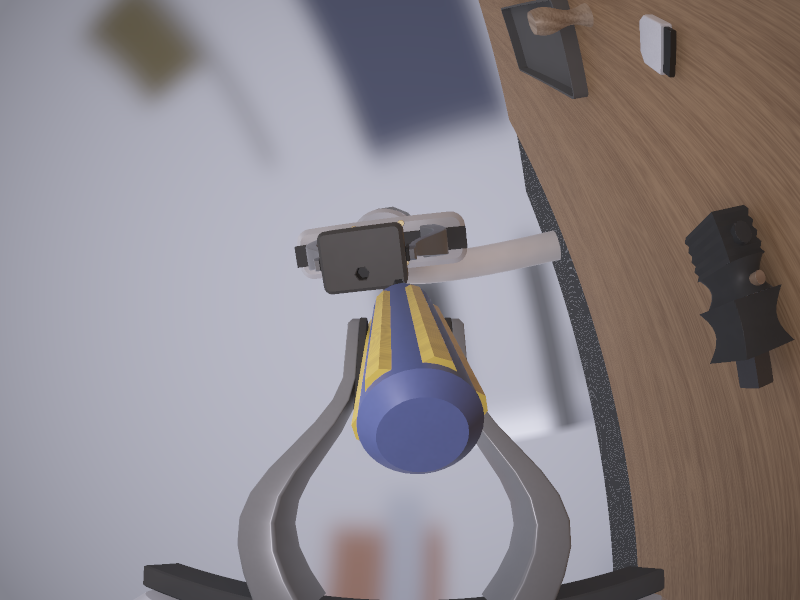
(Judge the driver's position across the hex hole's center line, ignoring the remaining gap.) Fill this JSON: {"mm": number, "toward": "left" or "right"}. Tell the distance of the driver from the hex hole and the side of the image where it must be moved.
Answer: {"mm": 18.3, "toward": "left"}
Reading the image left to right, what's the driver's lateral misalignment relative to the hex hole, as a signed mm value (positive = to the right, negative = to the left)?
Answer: +18.3 mm
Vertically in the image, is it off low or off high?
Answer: Low
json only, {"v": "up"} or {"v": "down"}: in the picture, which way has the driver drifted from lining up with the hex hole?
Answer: {"v": "down"}
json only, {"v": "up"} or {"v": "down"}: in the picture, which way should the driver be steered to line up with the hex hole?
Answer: {"v": "up"}
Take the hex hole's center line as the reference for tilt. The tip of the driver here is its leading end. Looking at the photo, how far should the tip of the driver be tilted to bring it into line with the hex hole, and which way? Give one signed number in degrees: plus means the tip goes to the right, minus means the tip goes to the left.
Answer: 4°
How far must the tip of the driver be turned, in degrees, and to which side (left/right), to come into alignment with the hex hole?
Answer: 4 degrees, right
